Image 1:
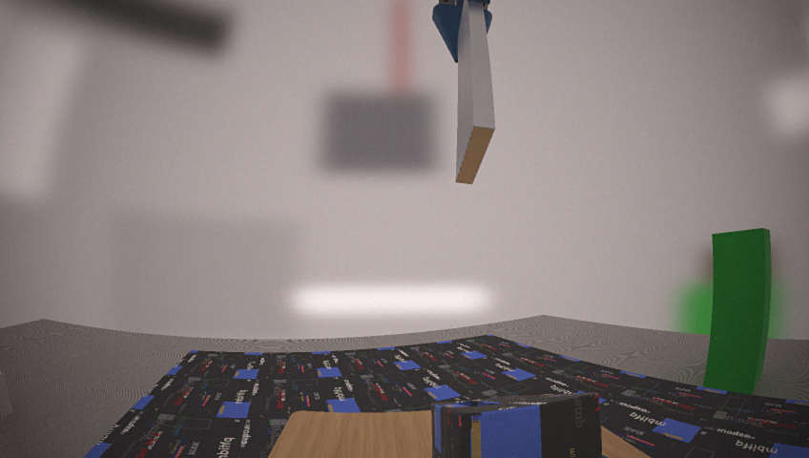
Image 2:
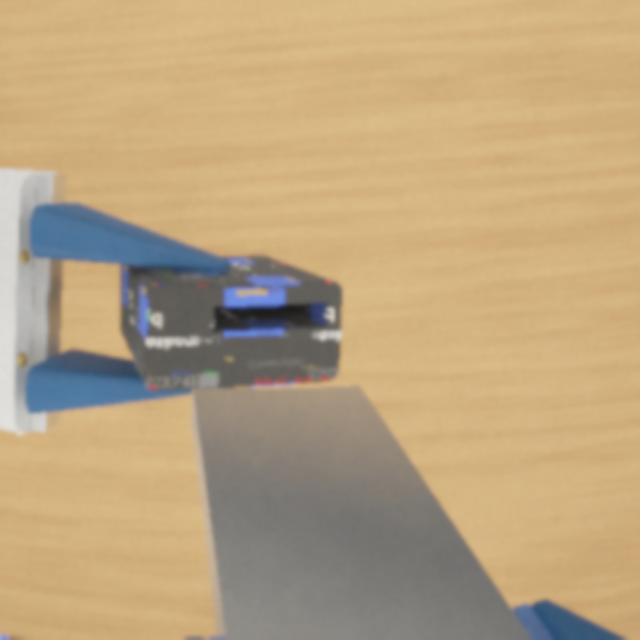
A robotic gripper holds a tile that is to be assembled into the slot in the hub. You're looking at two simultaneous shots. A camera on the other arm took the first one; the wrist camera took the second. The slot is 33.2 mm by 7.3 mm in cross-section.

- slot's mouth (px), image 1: (471, 403)
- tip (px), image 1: (473, 159)
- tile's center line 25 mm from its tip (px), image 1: (472, 102)
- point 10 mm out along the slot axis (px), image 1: (470, 369)
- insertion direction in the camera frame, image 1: [0.01, 0.88, -0.48]
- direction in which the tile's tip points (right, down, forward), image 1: [-0.11, 0.93, -0.36]
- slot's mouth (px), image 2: (271, 317)
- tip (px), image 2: (276, 402)
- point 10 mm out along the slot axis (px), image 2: (282, 324)
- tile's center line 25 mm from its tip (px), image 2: (299, 462)
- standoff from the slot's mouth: 70.8 mm
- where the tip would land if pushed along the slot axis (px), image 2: (202, 329)
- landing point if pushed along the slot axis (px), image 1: (501, 404)
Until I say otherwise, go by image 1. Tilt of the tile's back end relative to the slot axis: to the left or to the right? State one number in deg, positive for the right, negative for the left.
8
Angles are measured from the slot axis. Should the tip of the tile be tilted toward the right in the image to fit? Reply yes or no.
yes
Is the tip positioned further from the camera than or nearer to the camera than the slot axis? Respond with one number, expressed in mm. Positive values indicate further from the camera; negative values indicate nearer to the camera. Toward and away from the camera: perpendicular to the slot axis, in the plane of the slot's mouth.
-18.6
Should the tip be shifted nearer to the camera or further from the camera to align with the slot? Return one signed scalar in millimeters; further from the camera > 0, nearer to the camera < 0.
18.6
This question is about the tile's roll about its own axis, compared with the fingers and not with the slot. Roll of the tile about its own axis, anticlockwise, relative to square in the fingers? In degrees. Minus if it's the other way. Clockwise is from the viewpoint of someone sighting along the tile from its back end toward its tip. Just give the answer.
0
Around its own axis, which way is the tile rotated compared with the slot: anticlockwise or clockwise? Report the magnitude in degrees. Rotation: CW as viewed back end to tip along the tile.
0°
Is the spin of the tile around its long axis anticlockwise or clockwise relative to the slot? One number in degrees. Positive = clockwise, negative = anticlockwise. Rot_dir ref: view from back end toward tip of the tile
0
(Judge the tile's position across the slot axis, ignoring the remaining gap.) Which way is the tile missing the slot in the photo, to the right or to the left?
It's missing it to the right.
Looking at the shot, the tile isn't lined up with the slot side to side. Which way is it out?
Right
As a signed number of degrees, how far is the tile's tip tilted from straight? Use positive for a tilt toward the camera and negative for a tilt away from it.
-6°
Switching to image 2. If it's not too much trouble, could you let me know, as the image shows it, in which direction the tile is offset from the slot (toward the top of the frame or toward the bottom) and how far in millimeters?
Toward the bottom of the frame, 2.4 mm
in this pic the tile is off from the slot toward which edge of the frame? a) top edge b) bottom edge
b
